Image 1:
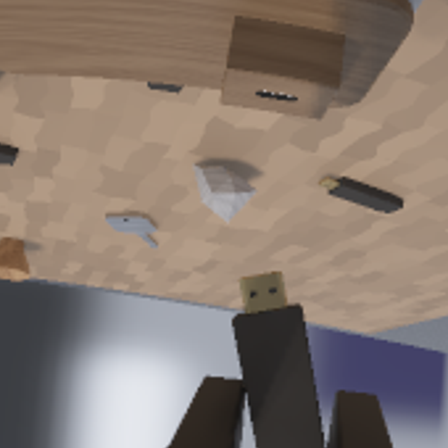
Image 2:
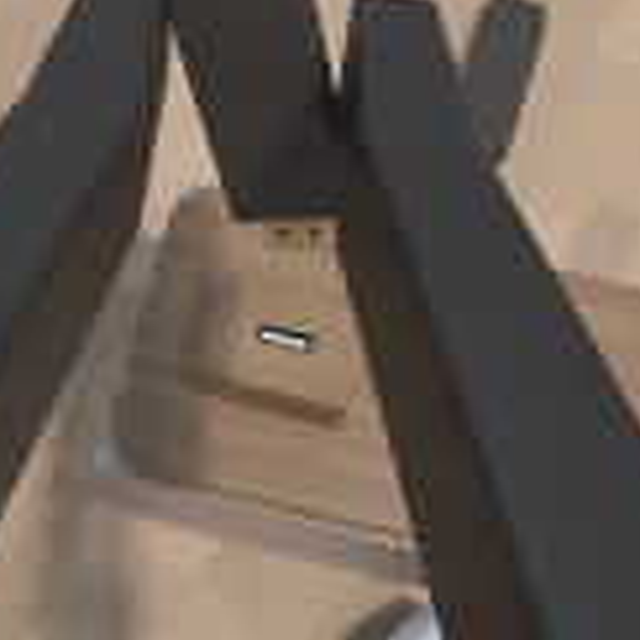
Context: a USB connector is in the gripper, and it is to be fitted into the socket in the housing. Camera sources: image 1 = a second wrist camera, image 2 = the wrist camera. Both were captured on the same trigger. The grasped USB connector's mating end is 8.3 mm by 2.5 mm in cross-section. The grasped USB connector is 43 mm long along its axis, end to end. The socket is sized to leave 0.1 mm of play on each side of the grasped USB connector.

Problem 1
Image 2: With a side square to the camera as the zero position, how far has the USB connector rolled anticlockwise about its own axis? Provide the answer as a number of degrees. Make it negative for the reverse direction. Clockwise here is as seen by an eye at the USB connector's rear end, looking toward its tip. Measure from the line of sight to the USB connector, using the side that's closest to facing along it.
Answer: -16
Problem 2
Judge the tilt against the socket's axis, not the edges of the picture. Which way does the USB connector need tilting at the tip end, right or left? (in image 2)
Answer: Left
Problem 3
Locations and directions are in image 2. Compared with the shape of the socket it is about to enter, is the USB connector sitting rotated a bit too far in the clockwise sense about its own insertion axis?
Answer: No
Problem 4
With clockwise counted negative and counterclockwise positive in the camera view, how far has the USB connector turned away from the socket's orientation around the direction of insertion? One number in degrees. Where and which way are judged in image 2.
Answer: +9°
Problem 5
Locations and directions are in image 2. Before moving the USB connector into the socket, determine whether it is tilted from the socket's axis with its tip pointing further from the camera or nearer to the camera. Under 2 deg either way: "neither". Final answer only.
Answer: Nearer
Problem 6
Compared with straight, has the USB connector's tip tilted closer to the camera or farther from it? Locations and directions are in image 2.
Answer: Closer to the camera.
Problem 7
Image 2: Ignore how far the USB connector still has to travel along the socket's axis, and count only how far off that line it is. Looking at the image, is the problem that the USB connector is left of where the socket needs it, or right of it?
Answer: It's left of it.
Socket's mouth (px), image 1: (276, 96)
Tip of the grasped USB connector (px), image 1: (260, 274)
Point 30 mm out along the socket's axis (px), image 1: (259, 235)
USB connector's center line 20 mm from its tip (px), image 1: (278, 376)
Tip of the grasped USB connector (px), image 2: (304, 241)
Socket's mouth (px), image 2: (286, 338)
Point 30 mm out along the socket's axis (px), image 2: (306, 266)
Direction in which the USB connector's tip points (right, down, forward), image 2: [0.19, 0.70, 0.69]
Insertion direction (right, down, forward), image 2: [-0.06, 0.46, 0.89]
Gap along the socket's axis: 37.5 mm
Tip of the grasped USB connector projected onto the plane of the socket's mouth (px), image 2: (279, 337)
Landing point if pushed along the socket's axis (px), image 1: (281, 97)
